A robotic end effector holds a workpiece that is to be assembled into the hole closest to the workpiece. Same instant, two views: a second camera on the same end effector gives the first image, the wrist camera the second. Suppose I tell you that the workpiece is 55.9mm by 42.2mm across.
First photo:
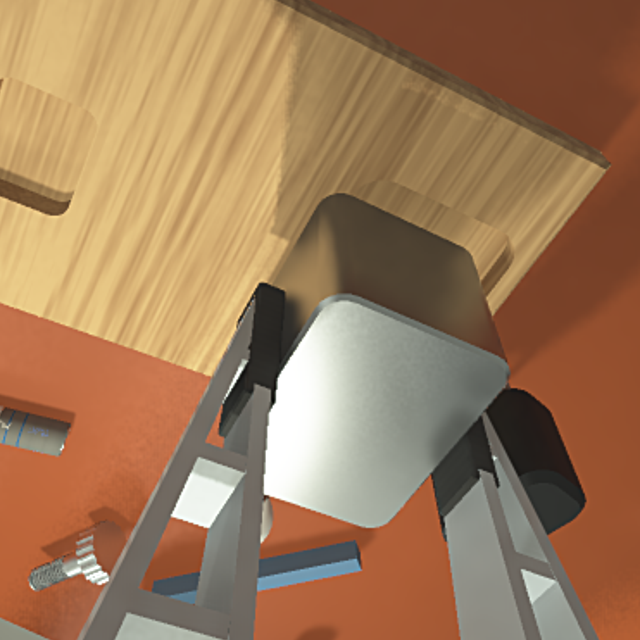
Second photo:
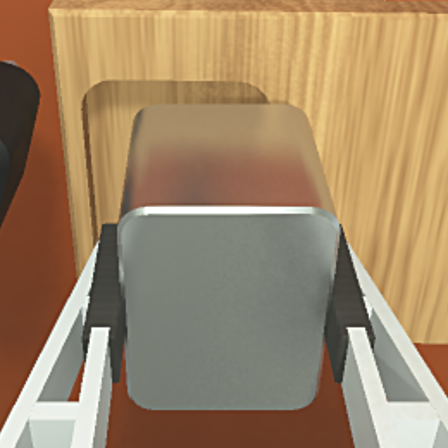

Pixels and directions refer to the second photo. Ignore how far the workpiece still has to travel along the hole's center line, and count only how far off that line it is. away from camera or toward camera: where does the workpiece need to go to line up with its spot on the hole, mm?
away from camera, 1.6 mm

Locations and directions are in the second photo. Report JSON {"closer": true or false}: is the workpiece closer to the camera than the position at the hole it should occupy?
{"closer": true}

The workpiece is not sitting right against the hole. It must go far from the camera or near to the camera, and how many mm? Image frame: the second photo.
Far from the camera, by 1.6 mm.

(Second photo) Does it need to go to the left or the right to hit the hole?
left

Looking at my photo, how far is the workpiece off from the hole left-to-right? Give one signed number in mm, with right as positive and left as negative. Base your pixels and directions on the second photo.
+11.2 mm

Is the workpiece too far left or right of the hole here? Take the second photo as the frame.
right

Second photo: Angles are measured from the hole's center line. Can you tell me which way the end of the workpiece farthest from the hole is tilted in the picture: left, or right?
Right

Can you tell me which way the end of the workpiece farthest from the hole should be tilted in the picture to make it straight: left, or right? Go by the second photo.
Left

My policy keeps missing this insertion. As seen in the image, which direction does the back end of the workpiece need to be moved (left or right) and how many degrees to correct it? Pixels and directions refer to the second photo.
Left, 2 degrees
